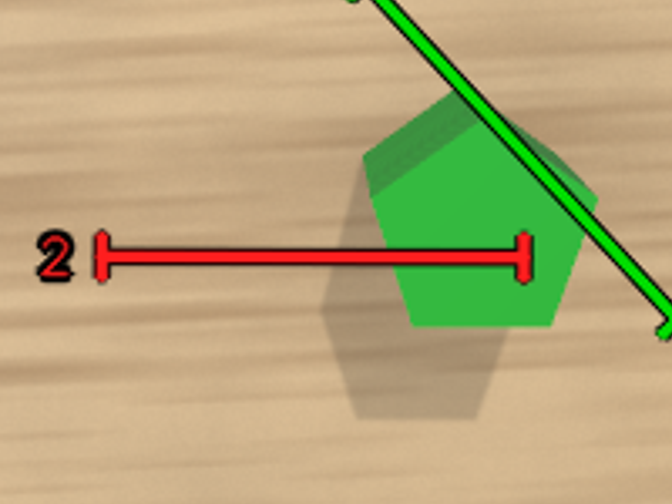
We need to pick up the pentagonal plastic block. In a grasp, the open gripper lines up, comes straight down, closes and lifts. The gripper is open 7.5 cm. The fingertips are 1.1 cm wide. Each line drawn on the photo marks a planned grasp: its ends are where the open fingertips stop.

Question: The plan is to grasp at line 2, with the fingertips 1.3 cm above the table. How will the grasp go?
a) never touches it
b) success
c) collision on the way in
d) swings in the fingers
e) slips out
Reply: c
